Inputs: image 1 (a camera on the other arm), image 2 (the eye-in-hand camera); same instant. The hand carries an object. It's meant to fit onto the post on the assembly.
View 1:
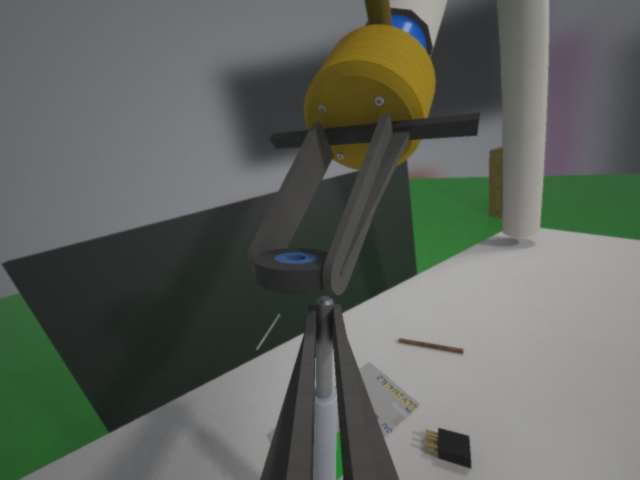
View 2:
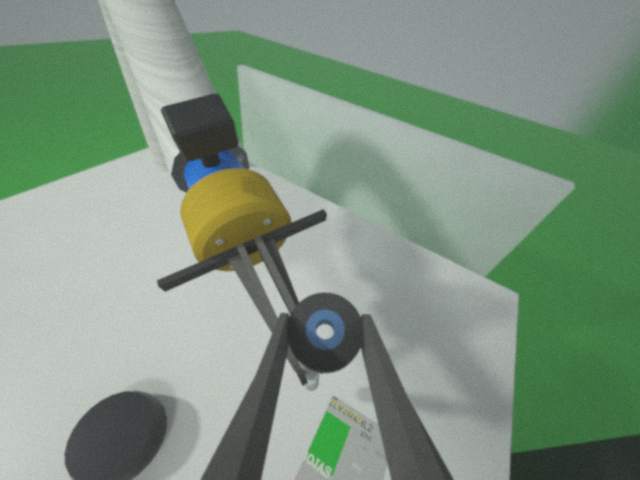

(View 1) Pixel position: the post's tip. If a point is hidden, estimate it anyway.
(324, 298)
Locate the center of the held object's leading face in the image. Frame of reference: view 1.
(295, 278)
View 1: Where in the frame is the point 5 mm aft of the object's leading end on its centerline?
(295, 267)
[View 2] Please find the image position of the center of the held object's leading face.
(324, 333)
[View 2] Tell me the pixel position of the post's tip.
(307, 361)
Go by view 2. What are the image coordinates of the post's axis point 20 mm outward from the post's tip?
(306, 355)
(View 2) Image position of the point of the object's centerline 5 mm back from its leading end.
(325, 331)
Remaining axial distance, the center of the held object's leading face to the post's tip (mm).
12.8 mm
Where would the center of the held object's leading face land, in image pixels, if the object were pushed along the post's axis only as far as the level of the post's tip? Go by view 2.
(324, 339)
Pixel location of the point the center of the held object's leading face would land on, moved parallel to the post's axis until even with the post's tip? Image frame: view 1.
(296, 303)
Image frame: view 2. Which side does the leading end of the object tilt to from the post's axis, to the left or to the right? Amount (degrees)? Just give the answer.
1 deg right
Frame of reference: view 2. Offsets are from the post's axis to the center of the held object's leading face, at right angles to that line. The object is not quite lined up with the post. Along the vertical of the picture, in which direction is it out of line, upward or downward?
Upward
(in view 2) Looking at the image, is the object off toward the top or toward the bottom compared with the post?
It's off toward the top of the image.
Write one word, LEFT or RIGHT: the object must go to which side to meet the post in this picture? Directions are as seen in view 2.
LEFT
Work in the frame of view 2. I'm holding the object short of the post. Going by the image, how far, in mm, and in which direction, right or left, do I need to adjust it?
8.7 mm, left
